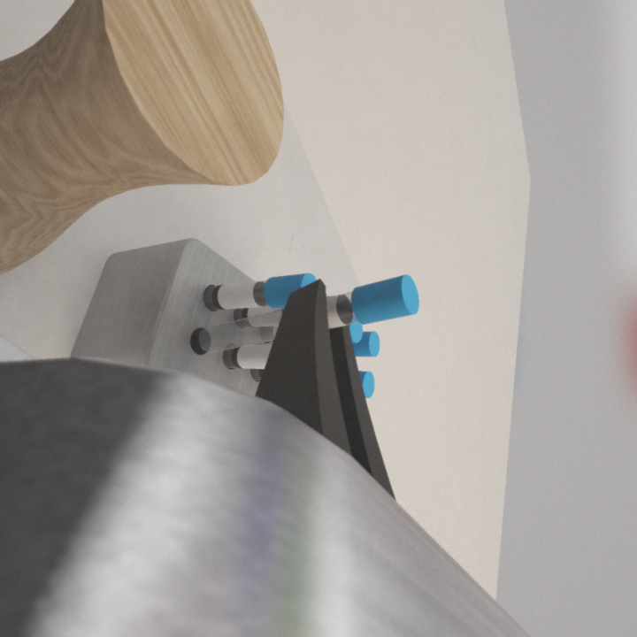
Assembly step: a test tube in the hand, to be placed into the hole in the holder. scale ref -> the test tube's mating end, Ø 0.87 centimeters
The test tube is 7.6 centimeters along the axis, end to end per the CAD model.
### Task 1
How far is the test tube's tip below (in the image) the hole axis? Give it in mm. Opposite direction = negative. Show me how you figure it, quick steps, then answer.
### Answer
Leading end at (207,340), hole at (200,341)
Gap along the axis ≈ 3.6 mm
Pushed straight in, it lands at (200,340)
Its miss has a component of 0.5 px toward the top of the picture
Scale that way ≈ 2.84 px/mm
Offset = 0.5 / 2.84 = 0.2 mm
So: -0.2
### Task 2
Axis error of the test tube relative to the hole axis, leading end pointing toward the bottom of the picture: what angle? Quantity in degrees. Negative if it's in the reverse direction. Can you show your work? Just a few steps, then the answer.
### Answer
Leading end at (207,340)
50 mm back along its center line: (325,313)
If it were straight, that would be at (332,337)
The difference has a component of 24.2 px toward the top of the picture
At about 3.47 px/mm, that's 24.2 / 3.47 = 7.0 mm
Its back end leans asin(7.0 / 50) = 8° that way, so its leading end points toward the bottom of the picture
So: 8
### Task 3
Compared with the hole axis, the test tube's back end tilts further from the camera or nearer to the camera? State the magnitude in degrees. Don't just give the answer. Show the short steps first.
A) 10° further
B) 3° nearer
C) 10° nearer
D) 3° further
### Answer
Leading end at (207,340)
50 mm back along its center line: (325,313)
If it were straight, that would be at (332,337)
The difference has a component of 4.2 px nearer to the camera
At about 1.77 px/mm, that's 4.2 / 1.77 = 2.4 mm
Its back end leans asin(2.4 / 50) = 3° that way, so its leading end points further from the camera
So: B
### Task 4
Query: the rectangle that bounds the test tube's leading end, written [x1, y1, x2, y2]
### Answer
[198, 329, 216, 351]
